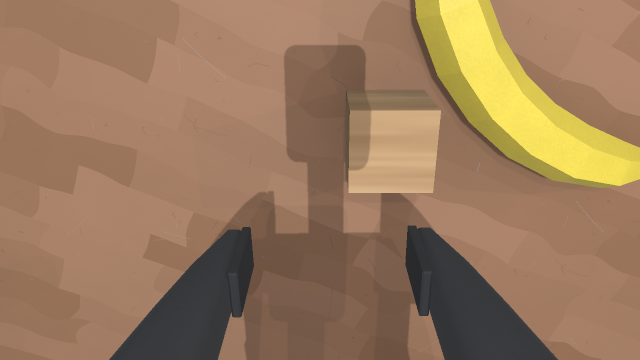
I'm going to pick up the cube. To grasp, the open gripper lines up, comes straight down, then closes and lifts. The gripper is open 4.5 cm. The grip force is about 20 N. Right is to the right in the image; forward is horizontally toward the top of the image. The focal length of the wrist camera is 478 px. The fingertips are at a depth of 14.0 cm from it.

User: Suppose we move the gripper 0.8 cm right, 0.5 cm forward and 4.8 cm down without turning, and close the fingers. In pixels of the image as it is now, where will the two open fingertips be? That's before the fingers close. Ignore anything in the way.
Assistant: (290, 168) and (408, 166)

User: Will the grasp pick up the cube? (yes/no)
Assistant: no
